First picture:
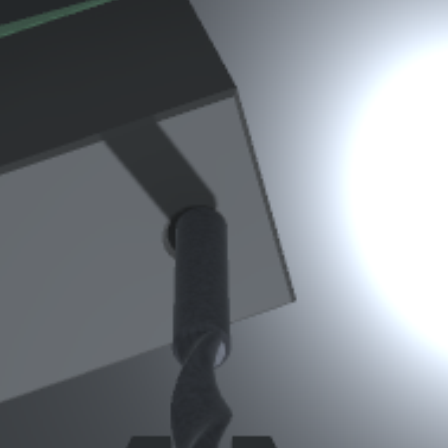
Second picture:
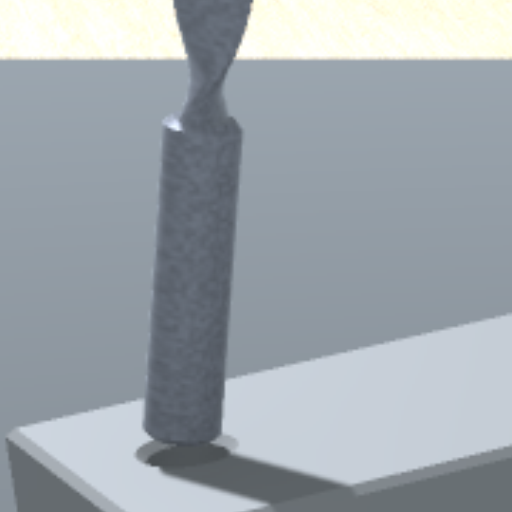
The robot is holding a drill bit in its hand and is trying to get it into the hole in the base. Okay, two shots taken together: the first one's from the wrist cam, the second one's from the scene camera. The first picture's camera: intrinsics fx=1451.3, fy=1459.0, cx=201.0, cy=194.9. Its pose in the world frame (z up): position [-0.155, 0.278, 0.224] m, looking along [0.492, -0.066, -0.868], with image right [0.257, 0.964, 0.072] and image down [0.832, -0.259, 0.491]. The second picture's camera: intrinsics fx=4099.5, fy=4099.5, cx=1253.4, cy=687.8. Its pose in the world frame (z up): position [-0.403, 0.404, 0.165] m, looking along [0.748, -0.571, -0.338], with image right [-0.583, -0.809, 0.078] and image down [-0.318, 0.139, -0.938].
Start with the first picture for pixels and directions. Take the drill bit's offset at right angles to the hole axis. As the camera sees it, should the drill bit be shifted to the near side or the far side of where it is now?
the far side

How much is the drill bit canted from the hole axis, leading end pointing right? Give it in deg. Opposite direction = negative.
11

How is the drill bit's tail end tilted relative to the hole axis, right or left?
left
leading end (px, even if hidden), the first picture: (201, 227)
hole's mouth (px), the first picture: (195, 234)
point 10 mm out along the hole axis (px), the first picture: (209, 269)
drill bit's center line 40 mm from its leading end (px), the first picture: (201, 397)
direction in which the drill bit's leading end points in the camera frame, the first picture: [0.00, -0.47, 0.88]
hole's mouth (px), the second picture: (187, 449)
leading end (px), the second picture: (181, 437)
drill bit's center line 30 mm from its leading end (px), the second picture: (203, 123)
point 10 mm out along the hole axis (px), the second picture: (172, 349)
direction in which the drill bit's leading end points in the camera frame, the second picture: [-0.15, 0.93, 0.33]
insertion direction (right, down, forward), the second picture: [0.03, 0.91, 0.41]
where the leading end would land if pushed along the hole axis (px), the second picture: (184, 458)
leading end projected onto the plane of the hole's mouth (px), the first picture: (198, 220)

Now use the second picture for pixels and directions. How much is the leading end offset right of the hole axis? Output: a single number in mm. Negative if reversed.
-0.3
